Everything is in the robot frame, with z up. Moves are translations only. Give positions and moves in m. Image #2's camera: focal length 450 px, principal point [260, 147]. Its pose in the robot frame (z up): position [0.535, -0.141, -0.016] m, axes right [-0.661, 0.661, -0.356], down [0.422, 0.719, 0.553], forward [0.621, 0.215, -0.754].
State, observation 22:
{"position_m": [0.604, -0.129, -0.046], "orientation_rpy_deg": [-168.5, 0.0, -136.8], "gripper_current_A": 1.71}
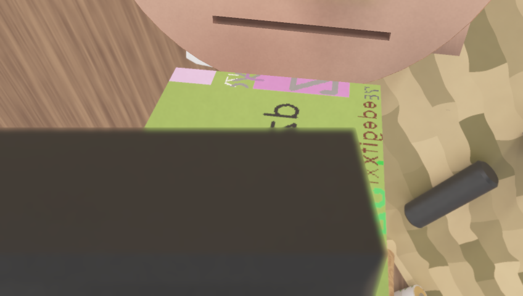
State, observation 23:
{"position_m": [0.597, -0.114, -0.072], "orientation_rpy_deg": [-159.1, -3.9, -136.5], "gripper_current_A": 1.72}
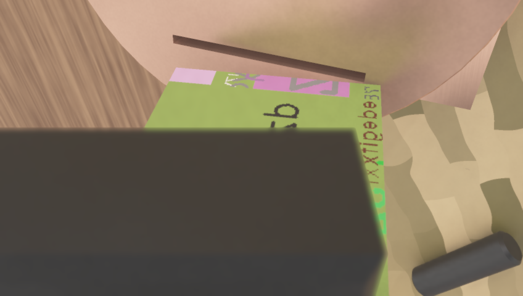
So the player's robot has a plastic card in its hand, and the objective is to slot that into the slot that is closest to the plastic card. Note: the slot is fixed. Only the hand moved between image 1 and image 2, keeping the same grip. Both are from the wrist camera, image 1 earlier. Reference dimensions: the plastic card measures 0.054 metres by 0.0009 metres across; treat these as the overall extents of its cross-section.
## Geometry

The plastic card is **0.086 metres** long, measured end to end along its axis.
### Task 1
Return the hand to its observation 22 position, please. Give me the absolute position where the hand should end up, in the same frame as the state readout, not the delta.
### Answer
[0.604, -0.129, -0.046]
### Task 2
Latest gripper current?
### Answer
1.72 A
